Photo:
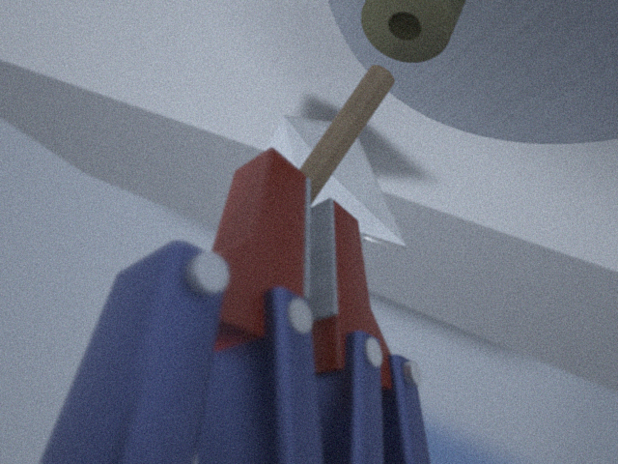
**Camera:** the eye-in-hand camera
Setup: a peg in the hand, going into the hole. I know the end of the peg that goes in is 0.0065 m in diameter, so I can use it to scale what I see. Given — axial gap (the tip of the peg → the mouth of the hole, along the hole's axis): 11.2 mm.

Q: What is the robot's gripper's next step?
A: Swing the peg's back end 10 deg to the right and 9 deg toward the viewer, pivoting on its leading end. Move the peg 2.8 mm toward the viewer. Then guide it straight in.
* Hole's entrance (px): (404, 27)
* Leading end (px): (382, 75)
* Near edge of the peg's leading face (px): (385, 68)
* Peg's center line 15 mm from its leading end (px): (344, 130)
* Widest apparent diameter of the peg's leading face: 29 px
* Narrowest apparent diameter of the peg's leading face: 16 px
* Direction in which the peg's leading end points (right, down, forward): [0.56, -0.82, 0.09]
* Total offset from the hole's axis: 2.8 mm
